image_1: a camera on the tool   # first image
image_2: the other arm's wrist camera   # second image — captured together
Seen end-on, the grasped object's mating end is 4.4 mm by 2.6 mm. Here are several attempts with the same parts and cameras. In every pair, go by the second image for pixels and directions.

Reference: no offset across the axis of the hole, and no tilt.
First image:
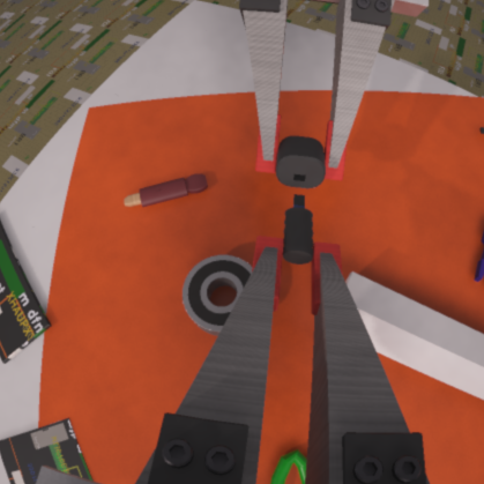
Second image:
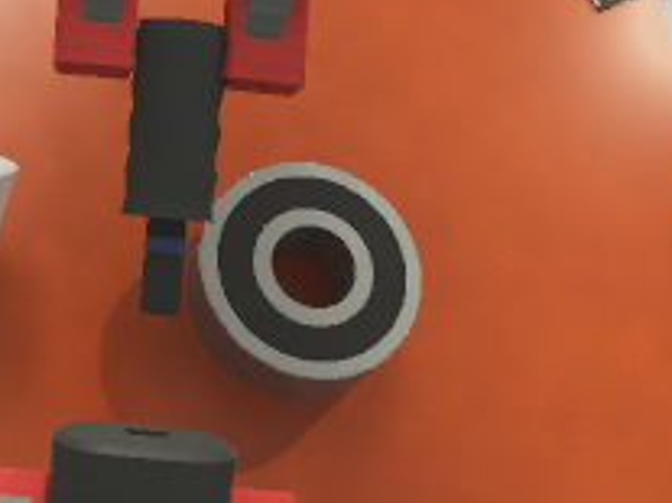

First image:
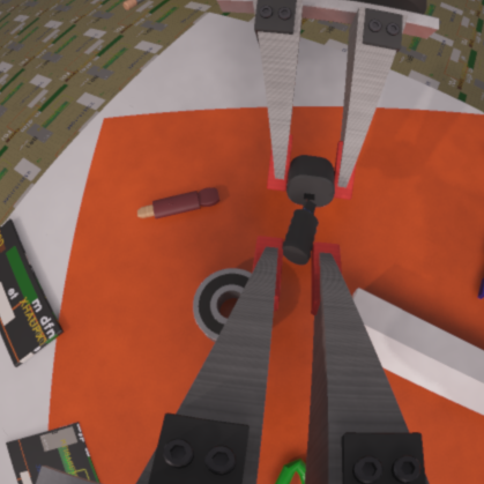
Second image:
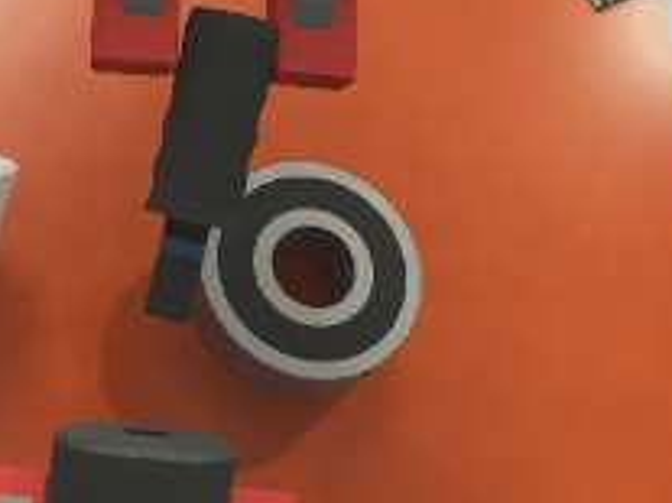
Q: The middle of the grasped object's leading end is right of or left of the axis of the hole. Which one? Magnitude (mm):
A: 0.8 mm right

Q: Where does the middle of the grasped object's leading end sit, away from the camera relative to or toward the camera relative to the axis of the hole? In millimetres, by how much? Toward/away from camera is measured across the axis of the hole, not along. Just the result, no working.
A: 6.3 mm toward

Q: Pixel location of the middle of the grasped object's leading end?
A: (165, 318)

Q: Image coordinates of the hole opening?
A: (146, 432)

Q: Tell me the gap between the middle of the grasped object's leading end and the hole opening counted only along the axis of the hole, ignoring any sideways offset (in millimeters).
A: 14.0

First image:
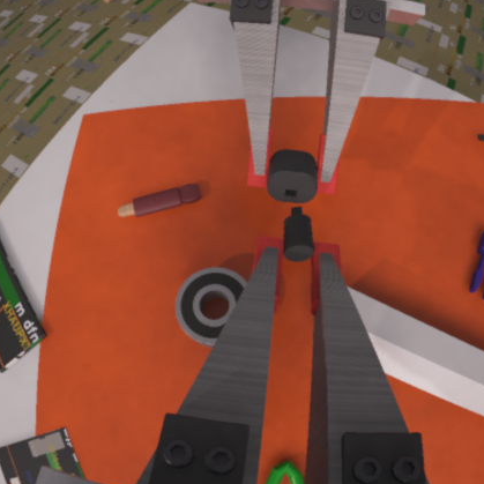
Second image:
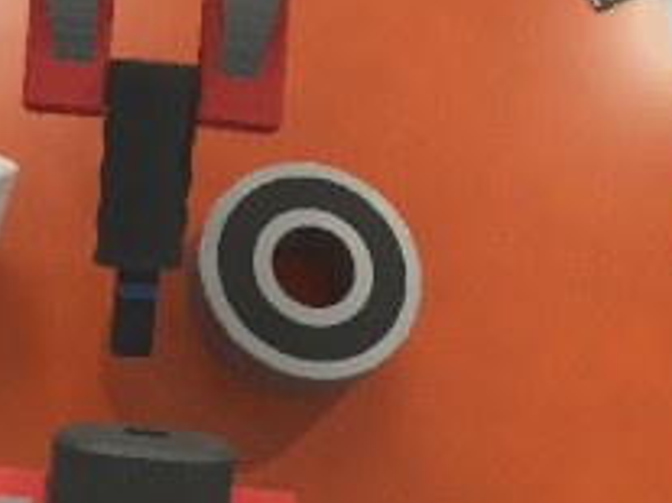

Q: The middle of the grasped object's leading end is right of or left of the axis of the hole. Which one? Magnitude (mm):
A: 2.9 mm left

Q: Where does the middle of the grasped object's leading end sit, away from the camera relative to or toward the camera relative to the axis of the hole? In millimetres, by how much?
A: 1.1 mm away

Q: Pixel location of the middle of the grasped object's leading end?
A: (129, 353)

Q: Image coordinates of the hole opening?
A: (146, 432)

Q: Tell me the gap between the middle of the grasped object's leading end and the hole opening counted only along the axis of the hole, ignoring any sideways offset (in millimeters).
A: 9.0

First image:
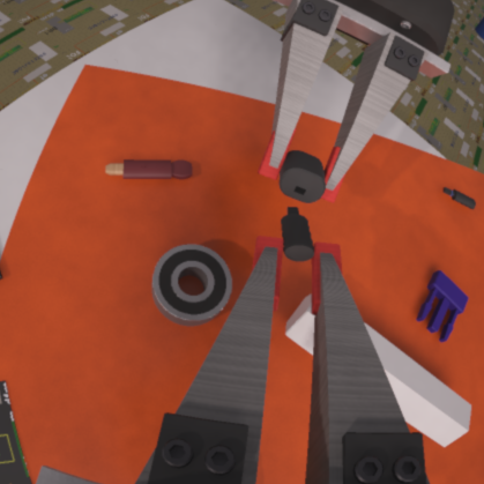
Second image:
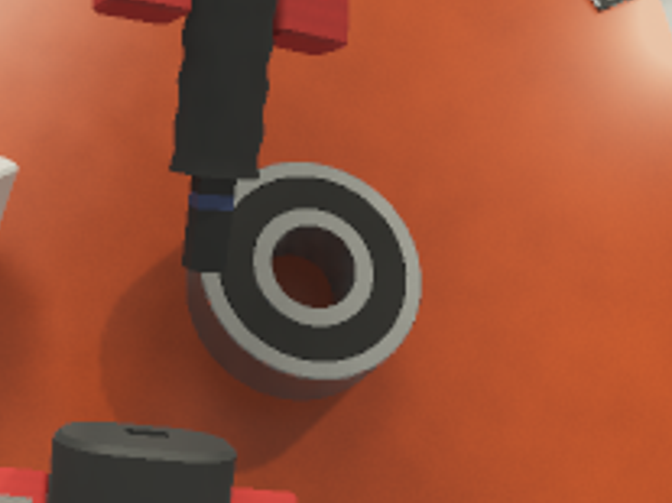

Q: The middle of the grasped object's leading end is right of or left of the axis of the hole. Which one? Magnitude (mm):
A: 4.6 mm right

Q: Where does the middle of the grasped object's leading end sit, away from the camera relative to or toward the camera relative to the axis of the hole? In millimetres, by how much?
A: 1.0 mm toward

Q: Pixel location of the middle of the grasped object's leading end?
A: (203, 269)

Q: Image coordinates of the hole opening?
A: (146, 432)

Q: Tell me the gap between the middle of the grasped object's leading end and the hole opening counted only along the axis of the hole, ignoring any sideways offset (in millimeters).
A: 19.5
